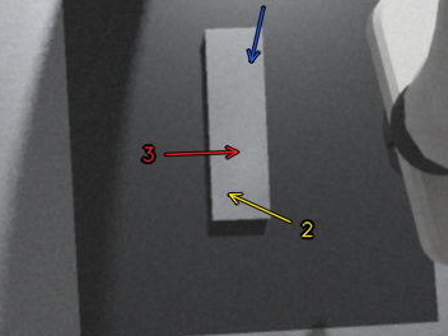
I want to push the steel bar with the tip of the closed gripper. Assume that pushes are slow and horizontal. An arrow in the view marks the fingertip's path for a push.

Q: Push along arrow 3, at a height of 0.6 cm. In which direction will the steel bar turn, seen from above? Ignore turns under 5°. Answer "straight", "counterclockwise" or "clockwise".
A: counterclockwise
